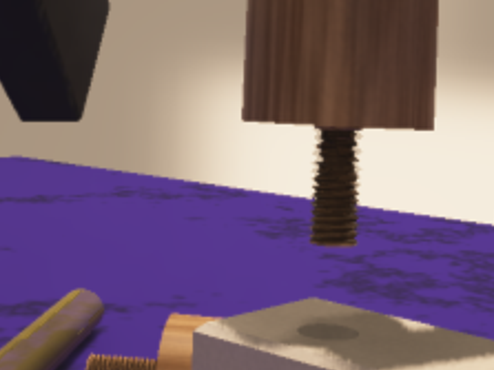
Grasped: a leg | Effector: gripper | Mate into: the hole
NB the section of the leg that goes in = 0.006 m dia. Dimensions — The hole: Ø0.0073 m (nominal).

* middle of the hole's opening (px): (328, 332)
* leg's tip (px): (333, 243)
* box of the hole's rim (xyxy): [297, 323, 359, 340]
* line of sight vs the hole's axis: 74.9 deg
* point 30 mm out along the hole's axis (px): (346, 71)
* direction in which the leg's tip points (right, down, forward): [-0.05, 0.98, 0.17]
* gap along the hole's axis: 10.1 mm
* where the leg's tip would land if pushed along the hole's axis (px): (327, 326)
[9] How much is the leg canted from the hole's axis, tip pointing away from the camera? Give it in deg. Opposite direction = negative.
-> -2.3
